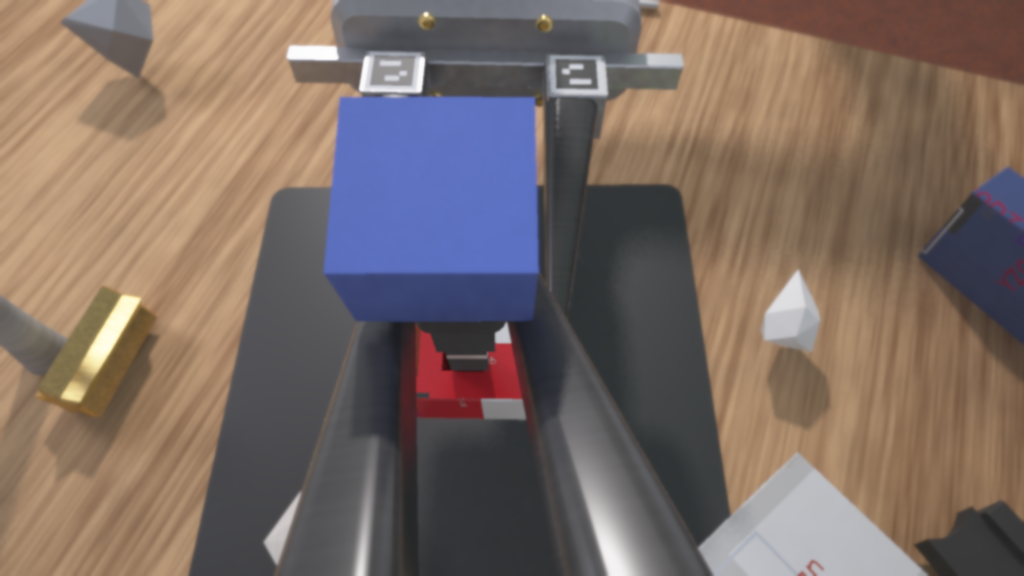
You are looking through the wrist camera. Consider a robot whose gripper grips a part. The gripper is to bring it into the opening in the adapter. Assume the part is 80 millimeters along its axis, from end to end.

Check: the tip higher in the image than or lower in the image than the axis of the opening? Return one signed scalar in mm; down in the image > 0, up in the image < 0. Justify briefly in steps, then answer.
Tip at (470, 362), opening at (463, 360)
Gap along the axis ≈ 0.1 mm
Pushed straight in, it lands at (470, 362)
Its miss has a component of 2.1 px down in the image
Scale that way ≈ 4.59 px/mm
Offset = 2.1 / 4.59 = 0.5 mm
Answer: 0.5

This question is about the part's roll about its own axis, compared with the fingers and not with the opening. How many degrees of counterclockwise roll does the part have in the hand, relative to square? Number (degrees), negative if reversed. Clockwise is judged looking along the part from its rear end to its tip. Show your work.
Across its tip, its midline runs from (451, 362) to (488, 362)
Square in the fingers, that would run from (451, 365) to (488, 360)
So it's rolled about 8° clockwise
Answer: -8
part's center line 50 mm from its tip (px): (454, 280)
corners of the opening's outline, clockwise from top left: (443, 350), (484, 350), (483, 371), (442, 370)
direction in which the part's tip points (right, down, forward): [-0.02, 0.34, 0.94]
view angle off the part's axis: 14 deg
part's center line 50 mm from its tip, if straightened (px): (454, 280)
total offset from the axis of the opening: 1.5 mm
